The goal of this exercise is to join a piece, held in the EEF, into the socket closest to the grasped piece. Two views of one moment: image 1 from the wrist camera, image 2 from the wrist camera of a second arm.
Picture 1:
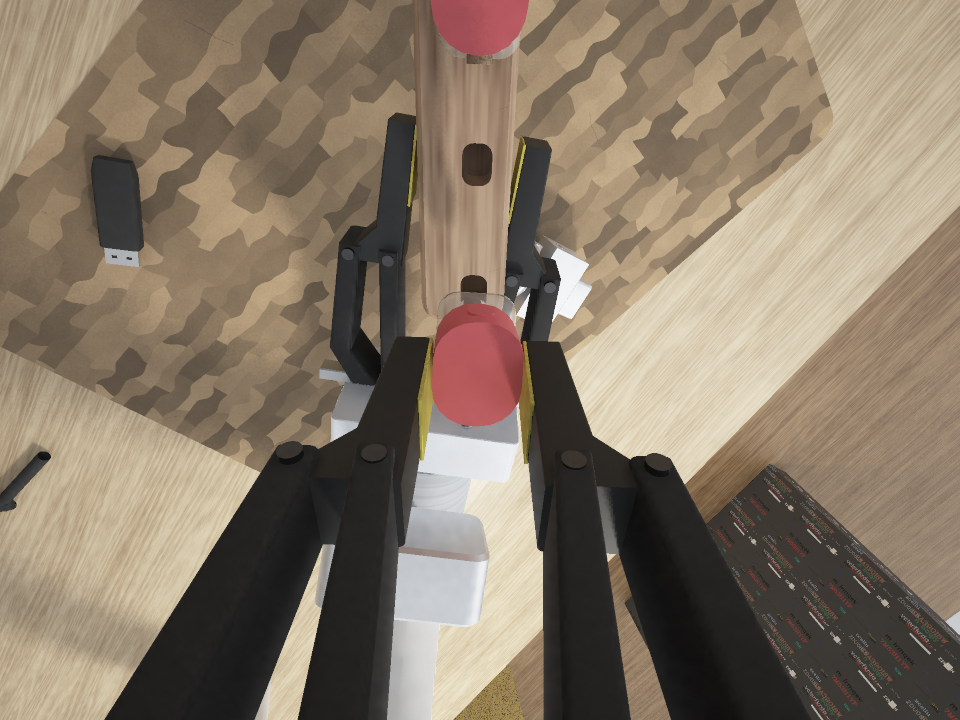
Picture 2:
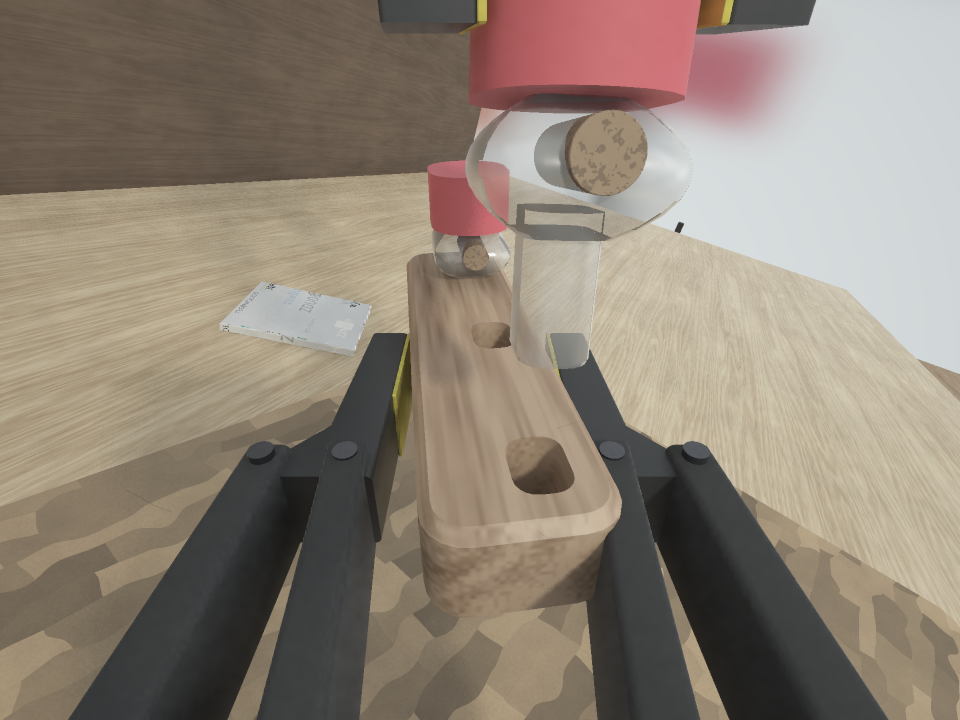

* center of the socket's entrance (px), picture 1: (473, 291)
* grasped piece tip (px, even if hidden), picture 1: (472, 317)
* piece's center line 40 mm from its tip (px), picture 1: (476, 364)
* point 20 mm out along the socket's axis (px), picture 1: (472, 315)
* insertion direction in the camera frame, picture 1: [0.02, -0.51, 0.86]
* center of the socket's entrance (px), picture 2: (538, 463)
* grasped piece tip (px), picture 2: (546, 351)
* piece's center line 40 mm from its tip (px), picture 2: (574, 26)
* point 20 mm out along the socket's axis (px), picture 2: (546, 359)
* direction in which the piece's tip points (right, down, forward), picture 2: [-0.03, 0.93, 0.36]
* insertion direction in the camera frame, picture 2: [0.00, 0.87, 0.50]
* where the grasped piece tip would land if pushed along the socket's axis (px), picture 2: (538, 463)
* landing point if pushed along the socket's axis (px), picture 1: (473, 292)

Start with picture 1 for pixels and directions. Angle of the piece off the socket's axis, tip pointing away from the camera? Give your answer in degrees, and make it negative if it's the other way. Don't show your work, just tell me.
8

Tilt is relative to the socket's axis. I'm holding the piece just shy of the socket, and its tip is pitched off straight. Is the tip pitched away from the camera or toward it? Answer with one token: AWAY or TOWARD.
AWAY

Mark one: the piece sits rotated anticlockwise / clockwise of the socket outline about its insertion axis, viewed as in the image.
clockwise

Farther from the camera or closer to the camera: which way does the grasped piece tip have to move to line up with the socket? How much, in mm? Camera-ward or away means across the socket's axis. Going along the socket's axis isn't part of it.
0 mm

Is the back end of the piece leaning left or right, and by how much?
Right, 3°

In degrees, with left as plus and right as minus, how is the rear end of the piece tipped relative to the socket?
-3°

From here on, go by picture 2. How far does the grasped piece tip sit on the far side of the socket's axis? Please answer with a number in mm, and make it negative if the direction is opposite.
0

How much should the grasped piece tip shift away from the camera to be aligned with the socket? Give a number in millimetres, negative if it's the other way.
0
